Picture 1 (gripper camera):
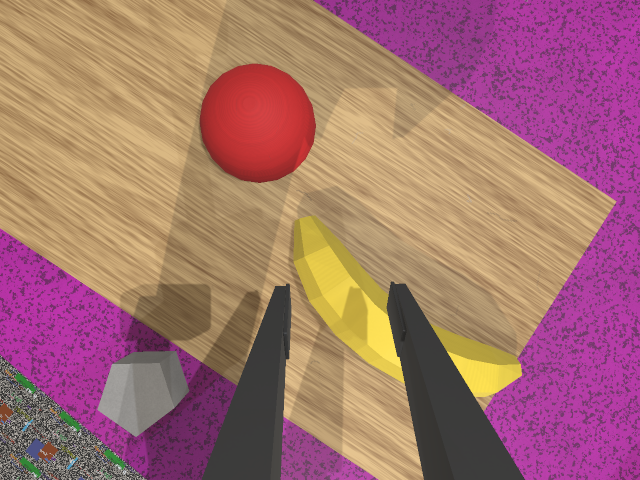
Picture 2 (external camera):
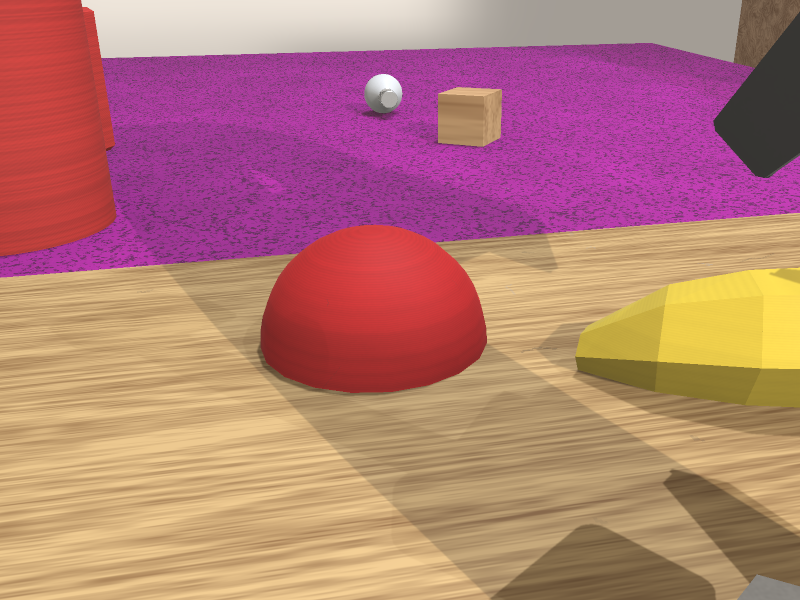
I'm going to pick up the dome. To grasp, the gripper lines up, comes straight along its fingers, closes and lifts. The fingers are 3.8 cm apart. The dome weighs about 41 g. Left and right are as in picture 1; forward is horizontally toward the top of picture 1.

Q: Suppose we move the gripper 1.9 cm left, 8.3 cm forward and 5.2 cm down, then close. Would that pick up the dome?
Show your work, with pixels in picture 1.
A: Open fingertips: [262, 129] and [333, 128]
Their height above the table: 1.1 cm
Way in: a finger hits the dome at [252, 149].
Answer: No.

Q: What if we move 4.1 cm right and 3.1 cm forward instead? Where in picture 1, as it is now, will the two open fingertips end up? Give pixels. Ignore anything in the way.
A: [394, 215] and [490, 214]

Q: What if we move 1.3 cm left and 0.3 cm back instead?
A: [256, 303] and [354, 301]
